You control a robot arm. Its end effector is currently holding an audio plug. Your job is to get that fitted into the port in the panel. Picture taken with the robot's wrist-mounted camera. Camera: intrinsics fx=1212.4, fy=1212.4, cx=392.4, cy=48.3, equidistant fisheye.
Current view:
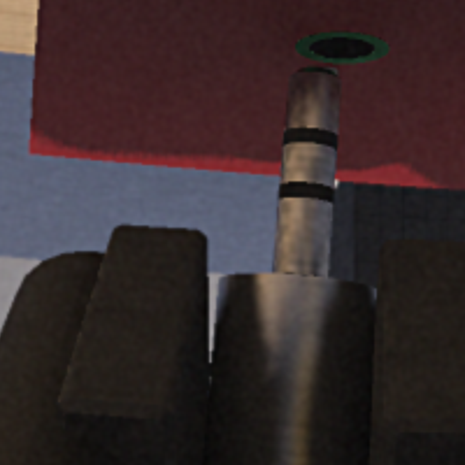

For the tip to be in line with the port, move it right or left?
right

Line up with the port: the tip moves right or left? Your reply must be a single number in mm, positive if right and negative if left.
2

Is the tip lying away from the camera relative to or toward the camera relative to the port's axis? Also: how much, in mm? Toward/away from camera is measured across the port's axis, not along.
away, 2 mm

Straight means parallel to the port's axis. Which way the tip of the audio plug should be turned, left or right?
It should be turned to the left.

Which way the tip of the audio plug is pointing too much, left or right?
It points too much to the right.
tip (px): (316, 72)
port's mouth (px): (342, 47)
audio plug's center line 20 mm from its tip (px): (291, 382)
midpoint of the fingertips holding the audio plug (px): (290, 374)
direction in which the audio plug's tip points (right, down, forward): [0.06, -0.94, 0.33]
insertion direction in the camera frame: [0.00, -0.94, 0.33]
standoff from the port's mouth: 1 mm
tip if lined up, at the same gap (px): (341, 65)
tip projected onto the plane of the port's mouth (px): (316, 55)
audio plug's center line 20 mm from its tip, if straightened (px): (310, 383)
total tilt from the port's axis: 3.2 degrees
